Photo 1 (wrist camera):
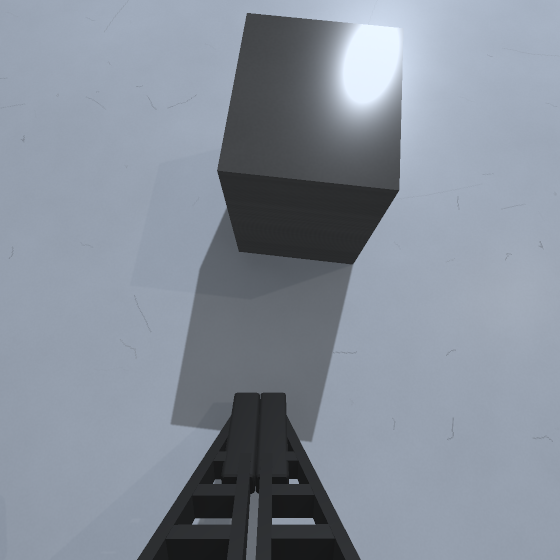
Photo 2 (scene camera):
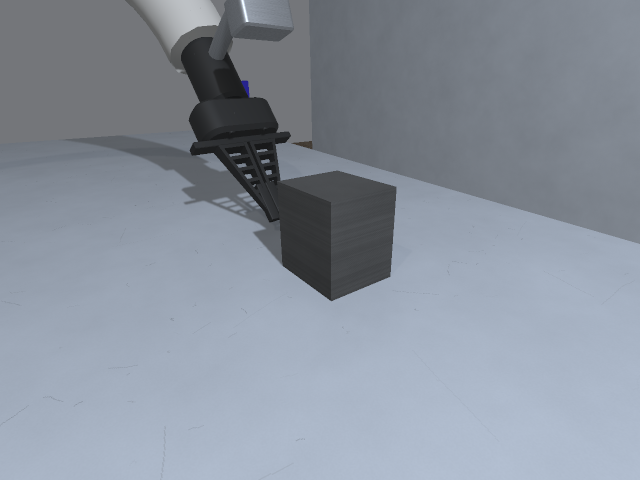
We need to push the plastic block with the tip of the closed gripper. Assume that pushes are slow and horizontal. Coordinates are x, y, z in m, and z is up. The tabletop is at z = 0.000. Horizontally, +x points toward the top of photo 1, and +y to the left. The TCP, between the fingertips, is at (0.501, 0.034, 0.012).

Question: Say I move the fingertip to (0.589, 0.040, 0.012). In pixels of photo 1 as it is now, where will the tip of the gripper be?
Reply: (249, 184)

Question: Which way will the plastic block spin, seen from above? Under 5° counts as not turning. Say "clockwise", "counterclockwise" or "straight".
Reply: clockwise

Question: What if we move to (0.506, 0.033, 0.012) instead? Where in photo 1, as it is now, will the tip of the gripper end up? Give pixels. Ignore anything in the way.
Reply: (261, 385)

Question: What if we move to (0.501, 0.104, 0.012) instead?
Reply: (65, 400)
